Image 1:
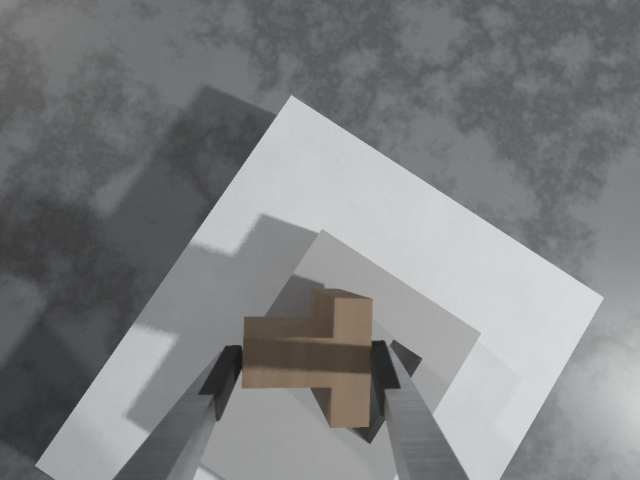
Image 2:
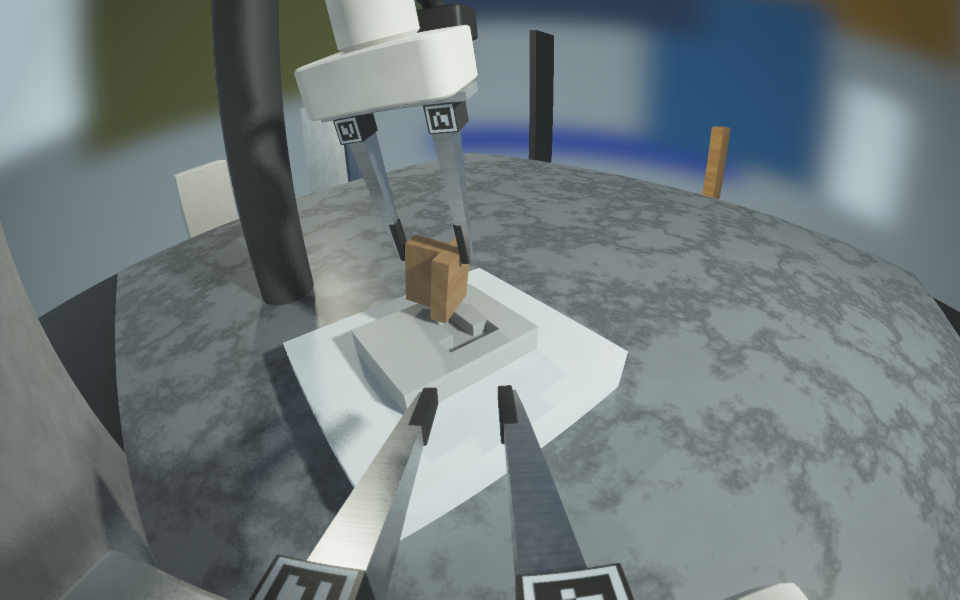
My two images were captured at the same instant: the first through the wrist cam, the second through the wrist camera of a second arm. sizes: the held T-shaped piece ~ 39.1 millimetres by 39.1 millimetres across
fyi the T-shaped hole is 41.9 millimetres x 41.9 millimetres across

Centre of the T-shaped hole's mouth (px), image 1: (355, 373)
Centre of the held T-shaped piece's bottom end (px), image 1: (291, 335)
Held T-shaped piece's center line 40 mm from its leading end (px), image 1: (304, 356)
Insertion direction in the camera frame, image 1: [-0.03, 0.09, 1.00]
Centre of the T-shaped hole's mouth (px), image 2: (458, 326)
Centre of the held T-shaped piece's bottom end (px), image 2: (433, 301)
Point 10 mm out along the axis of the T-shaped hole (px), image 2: (457, 314)
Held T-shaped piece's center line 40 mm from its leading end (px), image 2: (434, 255)
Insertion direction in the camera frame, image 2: [0.02, 0.85, 0.52]
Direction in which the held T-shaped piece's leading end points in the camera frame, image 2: [-0.10, 0.80, 0.59]
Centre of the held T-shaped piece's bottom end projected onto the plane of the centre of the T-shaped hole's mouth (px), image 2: (433, 308)
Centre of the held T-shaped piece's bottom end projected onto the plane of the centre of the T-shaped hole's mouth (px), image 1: (291, 333)
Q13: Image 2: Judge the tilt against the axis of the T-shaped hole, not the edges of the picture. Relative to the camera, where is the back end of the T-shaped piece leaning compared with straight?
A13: Toward the camera
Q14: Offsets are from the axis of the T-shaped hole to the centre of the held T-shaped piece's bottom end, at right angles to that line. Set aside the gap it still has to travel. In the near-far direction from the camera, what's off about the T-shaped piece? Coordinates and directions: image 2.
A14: It's too far from the camera.
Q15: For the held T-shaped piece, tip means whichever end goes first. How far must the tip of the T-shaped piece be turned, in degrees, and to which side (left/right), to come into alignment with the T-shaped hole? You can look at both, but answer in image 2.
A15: 6 degrees, right
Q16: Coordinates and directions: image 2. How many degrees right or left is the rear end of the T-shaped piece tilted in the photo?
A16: 6° right.
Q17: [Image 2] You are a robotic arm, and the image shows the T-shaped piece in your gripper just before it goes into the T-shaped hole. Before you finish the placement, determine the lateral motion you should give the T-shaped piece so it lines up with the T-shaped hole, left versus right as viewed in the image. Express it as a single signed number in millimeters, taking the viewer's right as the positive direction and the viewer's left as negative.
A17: +17.0 mm
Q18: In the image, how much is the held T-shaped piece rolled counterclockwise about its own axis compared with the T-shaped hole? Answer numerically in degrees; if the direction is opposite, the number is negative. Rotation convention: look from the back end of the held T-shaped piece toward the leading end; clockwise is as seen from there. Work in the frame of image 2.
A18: +31
